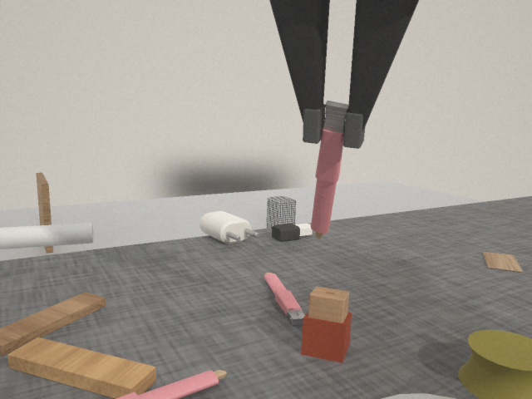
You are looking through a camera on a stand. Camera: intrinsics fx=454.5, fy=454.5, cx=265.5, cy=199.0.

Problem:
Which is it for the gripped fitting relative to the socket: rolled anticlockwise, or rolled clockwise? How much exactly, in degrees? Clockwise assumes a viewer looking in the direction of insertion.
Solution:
Hard to tell from this view: somewhere between 17 degrees clockwise and 34 degrees anticlockwise. A closer look or another angle would help.
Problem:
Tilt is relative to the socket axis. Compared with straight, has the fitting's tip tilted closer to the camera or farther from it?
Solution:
Farther from the camera.
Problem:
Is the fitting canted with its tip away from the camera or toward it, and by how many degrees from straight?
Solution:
Tip away from the camera, 35°
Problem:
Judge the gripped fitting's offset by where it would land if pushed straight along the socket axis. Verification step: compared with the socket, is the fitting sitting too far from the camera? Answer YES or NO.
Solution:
YES
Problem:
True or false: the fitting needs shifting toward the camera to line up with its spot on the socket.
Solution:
True
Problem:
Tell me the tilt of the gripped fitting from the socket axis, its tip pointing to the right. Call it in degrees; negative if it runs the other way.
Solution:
-3
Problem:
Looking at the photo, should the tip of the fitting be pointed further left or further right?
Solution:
It should be pointed further right.
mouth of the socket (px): (329, 292)
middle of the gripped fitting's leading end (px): (318, 237)
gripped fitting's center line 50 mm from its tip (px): (330, 156)
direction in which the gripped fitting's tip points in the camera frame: [-0.02, 0.75, 0.66]
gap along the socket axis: 26.0 mm
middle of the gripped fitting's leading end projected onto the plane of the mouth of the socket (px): (314, 288)
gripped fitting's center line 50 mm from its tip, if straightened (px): (325, 136)
